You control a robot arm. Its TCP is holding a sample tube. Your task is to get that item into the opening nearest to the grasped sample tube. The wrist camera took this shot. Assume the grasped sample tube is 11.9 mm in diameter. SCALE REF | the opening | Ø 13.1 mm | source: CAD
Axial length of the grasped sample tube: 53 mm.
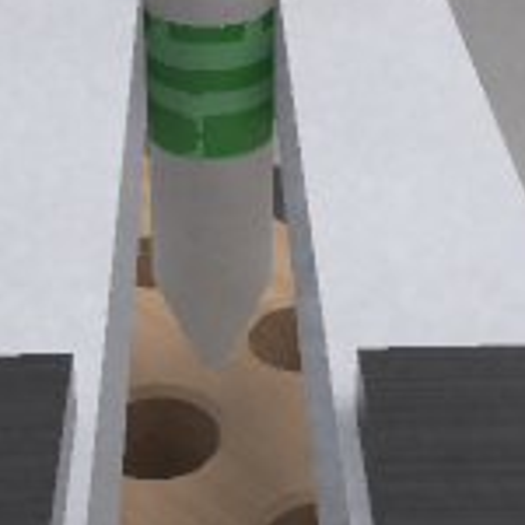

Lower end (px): (214, 360)
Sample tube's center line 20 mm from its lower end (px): (211, 190)
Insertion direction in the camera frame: [0.01, 0.91, 0.41]
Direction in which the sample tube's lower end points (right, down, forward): [0.01, 0.91, 0.41]
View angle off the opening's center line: 50°
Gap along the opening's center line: 8.3 mm
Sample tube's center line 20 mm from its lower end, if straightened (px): (211, 190)
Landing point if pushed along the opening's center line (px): (215, 425)

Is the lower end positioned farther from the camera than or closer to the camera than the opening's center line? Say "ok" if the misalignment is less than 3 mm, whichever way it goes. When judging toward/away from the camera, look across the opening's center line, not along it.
ok
